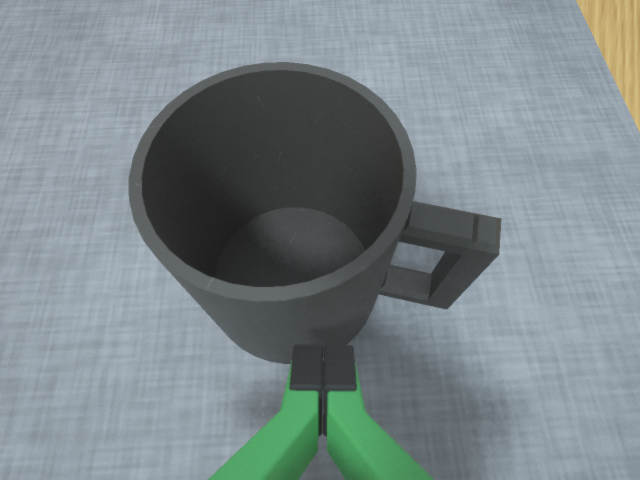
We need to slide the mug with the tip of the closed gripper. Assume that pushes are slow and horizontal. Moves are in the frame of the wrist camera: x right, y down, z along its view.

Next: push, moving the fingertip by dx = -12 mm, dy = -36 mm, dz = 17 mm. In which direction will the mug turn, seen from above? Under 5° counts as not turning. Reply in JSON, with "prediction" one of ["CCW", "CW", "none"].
{"prediction": "CW"}

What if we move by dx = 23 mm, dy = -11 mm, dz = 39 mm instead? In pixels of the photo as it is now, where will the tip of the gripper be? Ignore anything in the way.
(383, 306)

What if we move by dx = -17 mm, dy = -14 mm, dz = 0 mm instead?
(262, 319)

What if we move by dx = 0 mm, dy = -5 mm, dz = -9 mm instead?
(325, 361)

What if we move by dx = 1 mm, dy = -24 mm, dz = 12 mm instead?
(325, 278)

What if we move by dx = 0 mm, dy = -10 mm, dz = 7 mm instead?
(323, 326)

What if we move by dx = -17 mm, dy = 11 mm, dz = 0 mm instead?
(262, 410)

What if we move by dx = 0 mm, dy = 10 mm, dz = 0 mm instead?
(323, 403)
